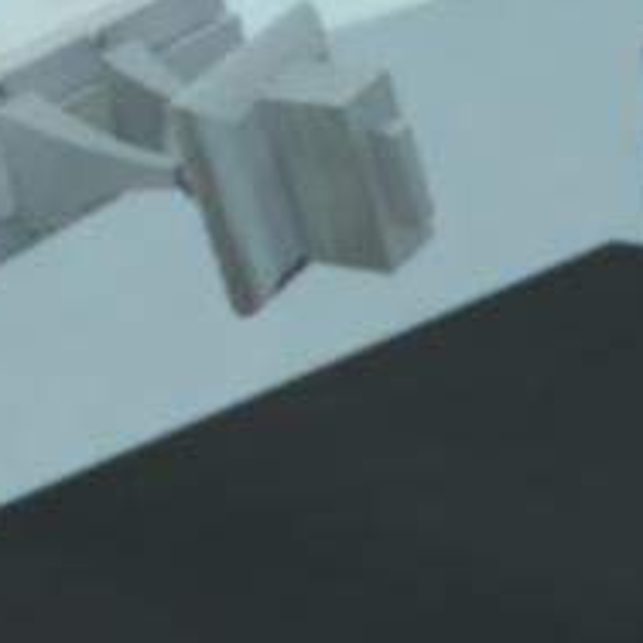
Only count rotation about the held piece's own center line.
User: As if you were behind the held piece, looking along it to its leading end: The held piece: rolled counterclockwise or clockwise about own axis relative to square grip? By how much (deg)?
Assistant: Clockwise, 9.0 deg
